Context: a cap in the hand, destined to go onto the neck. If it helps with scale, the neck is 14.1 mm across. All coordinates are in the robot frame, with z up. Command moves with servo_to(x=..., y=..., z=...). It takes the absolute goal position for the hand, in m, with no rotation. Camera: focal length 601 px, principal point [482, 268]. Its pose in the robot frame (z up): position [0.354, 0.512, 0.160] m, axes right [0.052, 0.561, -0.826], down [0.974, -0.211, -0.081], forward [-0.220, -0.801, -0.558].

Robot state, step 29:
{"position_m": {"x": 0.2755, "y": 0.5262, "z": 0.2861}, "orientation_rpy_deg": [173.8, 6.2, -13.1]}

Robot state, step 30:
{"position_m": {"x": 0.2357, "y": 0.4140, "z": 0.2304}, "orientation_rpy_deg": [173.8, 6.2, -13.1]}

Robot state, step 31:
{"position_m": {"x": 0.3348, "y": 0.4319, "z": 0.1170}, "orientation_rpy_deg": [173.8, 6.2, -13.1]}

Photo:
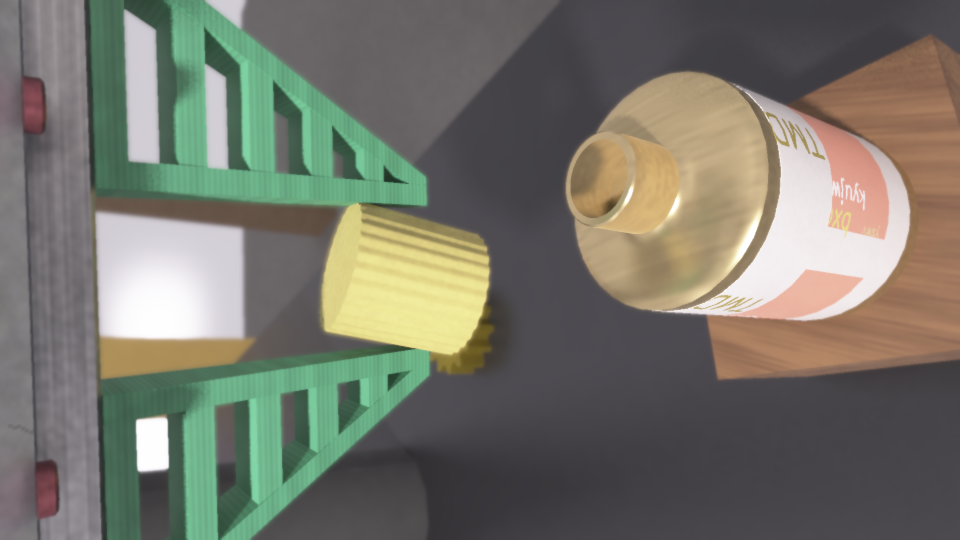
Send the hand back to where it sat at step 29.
servo_to(x=0.2755, y=0.5262, z=0.2861)

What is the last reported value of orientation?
[173.8, 6.2, -13.1]

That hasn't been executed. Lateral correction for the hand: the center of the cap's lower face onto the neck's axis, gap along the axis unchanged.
servo_to(x=0.3206, y=0.4513, z=0.1170)
